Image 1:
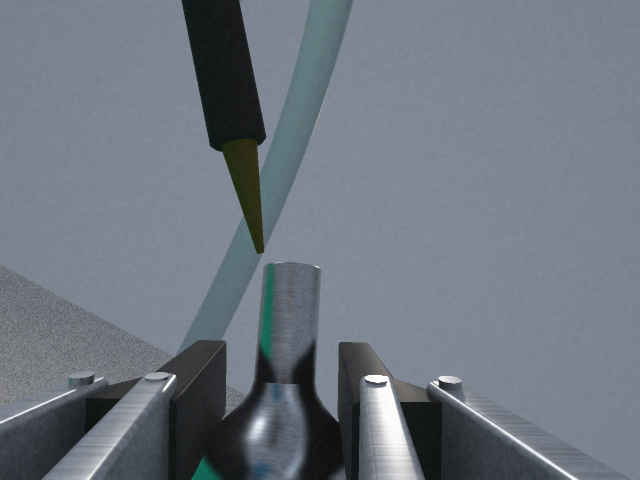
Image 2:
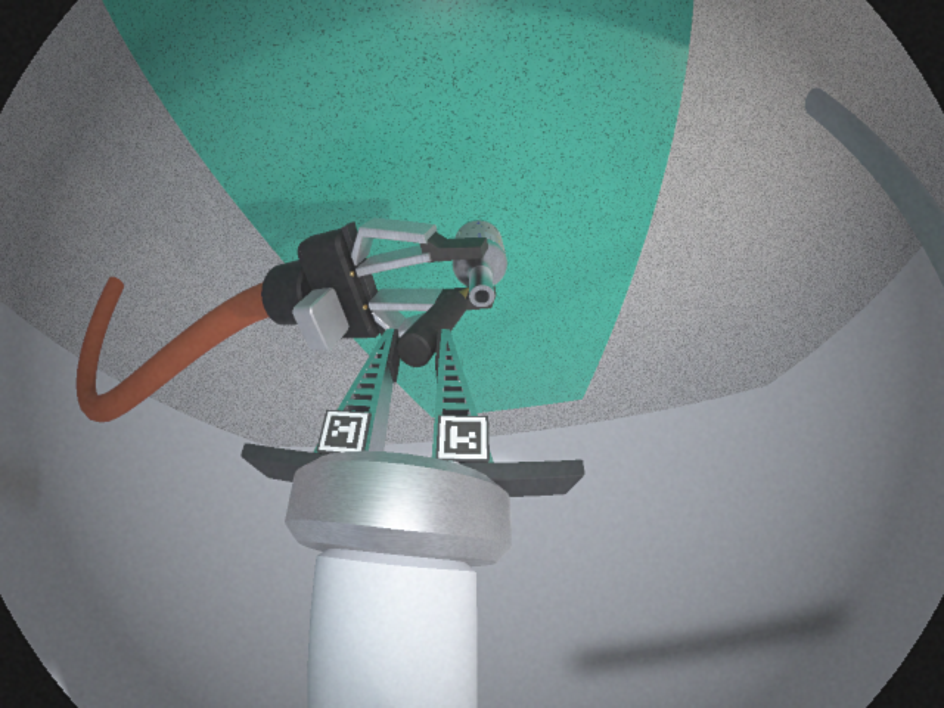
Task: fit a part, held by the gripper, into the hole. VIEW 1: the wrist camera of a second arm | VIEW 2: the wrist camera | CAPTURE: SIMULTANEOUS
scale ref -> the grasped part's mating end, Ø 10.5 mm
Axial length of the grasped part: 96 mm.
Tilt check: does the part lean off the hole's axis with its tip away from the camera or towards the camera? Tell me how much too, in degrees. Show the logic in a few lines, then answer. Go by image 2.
Tip at (467, 289)
50 mm back along its center line: (445, 313)
If it were straight, that would be at (467, 332)
The difference has a component of 16.6 px towards the camera
At about 1.5 px/mm, that's 16.6 / 1.5 = 11.1 mm
Its rear end leans asin(11.1 / 50) = 13° that way, so its tip points away from the camera
Answer: away, 13°
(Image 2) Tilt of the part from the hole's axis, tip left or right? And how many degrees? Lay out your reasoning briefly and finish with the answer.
Tip at (467, 289)
50 mm back along its center line: (445, 313)
If it were straight, that would be at (467, 332)
The difference has a component of 21.1 px left
At about 1.82 px/mm, that's 21.1 / 1.82 = 11.6 mm
Its rear end leans asin(11.6 / 50) = 13° that way, so its tip points right
Answer: right, 13°
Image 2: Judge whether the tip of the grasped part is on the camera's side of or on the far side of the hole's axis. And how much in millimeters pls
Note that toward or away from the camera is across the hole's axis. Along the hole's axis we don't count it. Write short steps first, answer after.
Image 2: tip at (467, 289), hole at (481, 296)
Image 1: tip at (260, 253), hole at (292, 267)
Let g be the gap along the axis, d the offset away from image 2's camera, and s the offset to the right in image 2
s ≈ -9.7 mm
In image 2 it looks -5.9 mm out along the axis: 0.5 g + 0.86 d + 0.04 s = -5.9
In image 1 it looks 3.4 mm out along the axis: 0.99 g + 0.03 d - 0.16 s = 3.4
Solving: g = 2.1 mm, d = -7.6 mm
Answer: camera's side, 7.6 mm
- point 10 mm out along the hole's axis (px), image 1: (294, 235)
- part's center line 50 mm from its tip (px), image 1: (227, 84)
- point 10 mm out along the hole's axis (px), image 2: (482, 304)
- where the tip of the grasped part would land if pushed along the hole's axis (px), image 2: (467, 287)
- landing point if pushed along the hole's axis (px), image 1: (260, 260)
